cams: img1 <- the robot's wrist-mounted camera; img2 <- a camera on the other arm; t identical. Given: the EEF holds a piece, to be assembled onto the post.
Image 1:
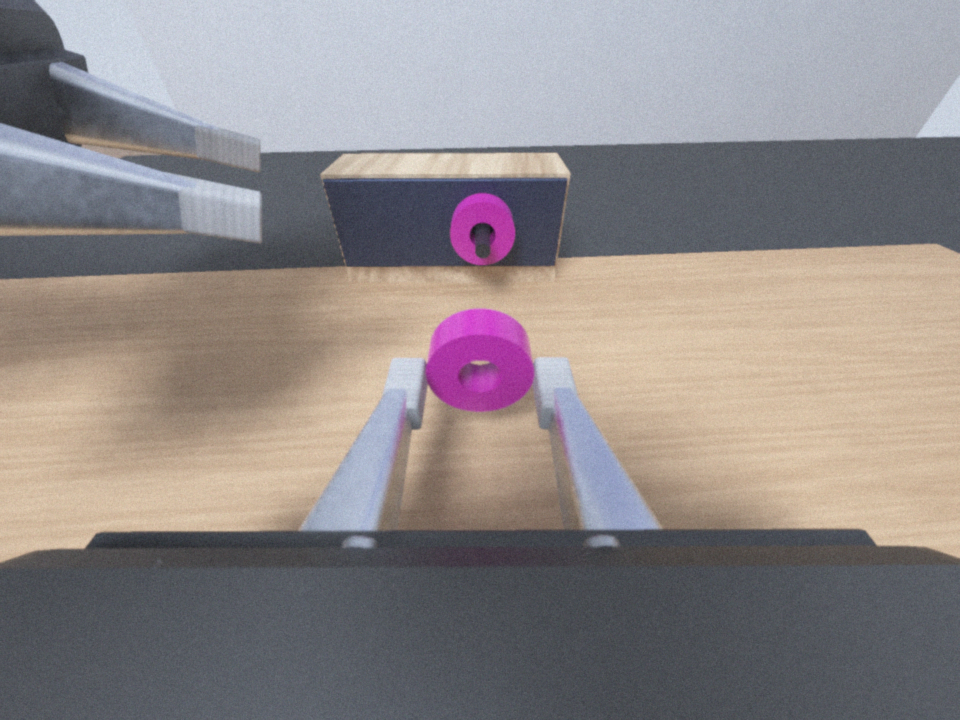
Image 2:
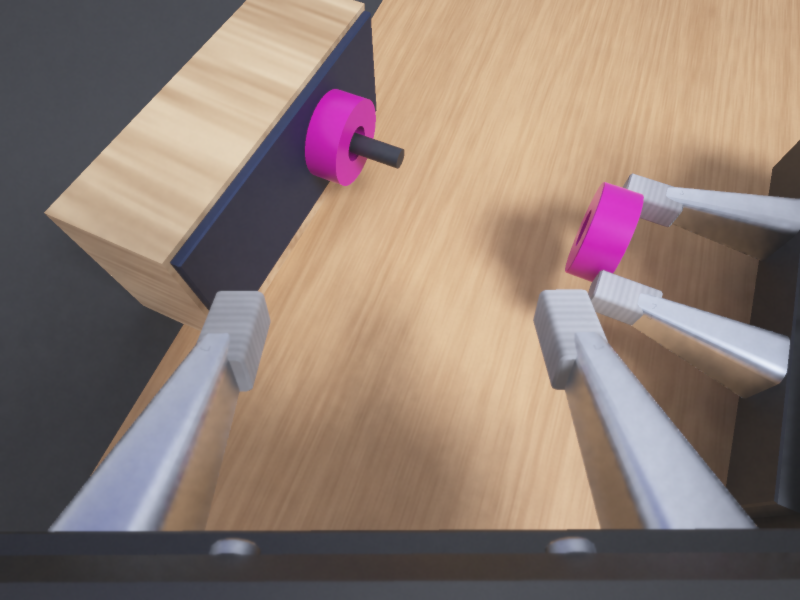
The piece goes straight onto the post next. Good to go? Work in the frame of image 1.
Yes. It's lined up and straight, so push it straight on.
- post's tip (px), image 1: (482, 251)
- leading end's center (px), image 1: (479, 349)
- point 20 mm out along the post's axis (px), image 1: (483, 274)
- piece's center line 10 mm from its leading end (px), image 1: (480, 372)
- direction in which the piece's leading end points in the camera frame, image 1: [0.00, -0.67, 0.74]
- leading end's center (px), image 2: (583, 227)
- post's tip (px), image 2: (400, 158)
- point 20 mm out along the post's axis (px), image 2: (455, 178)
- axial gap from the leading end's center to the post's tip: 64 mm
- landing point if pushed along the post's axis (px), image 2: (399, 163)
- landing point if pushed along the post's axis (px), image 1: (479, 253)
